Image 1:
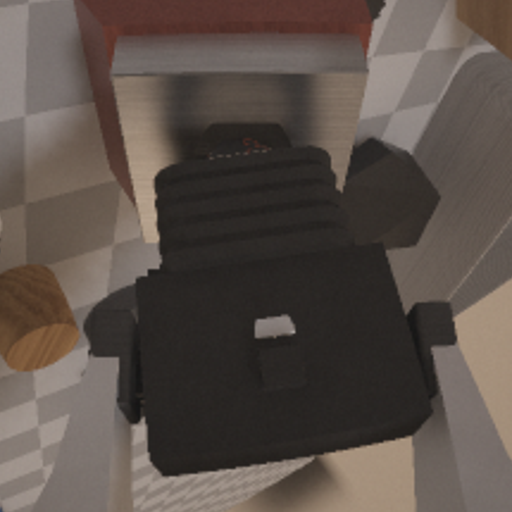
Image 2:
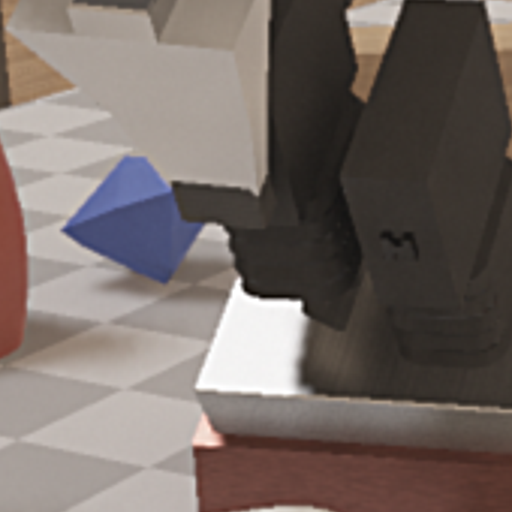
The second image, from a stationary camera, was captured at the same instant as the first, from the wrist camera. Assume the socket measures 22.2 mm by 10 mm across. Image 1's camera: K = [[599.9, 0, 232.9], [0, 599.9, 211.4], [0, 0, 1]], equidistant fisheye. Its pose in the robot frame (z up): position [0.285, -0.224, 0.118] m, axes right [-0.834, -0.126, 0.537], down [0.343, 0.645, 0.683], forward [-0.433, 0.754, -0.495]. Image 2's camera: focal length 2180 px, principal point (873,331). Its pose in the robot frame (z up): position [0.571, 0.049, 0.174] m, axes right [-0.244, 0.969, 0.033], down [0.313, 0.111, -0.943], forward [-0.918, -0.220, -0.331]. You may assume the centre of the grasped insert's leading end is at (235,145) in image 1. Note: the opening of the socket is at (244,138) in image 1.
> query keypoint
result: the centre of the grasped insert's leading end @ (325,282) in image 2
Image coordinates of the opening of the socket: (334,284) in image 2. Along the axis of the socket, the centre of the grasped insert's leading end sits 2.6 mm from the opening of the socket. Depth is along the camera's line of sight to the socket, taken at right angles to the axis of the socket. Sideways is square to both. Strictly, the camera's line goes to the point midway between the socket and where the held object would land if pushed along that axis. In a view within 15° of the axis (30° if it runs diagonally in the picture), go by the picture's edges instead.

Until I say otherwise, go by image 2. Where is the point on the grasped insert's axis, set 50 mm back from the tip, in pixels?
(270,63)
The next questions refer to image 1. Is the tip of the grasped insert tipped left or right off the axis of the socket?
Left
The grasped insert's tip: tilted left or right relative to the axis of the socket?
Left
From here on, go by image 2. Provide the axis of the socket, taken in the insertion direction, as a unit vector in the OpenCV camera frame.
[0.03, 0.64, 0.77]
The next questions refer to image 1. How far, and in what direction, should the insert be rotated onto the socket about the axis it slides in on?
3.0 degrees clockwise
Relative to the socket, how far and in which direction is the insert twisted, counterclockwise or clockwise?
It's twisted 3.0° counterclockwise.
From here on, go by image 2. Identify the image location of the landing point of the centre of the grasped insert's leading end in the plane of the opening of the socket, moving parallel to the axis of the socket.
(328,292)
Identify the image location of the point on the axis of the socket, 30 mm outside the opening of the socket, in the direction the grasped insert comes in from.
(297,171)
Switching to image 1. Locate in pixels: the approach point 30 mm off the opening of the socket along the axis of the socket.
(250,257)
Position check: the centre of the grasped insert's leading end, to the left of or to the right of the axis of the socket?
Left
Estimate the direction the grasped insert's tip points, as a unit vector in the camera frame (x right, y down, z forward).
[-0.14, -0.80, 0.58]
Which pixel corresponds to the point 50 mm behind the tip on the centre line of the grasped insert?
(277,368)
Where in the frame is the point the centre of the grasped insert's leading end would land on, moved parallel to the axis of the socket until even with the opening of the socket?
(235,136)
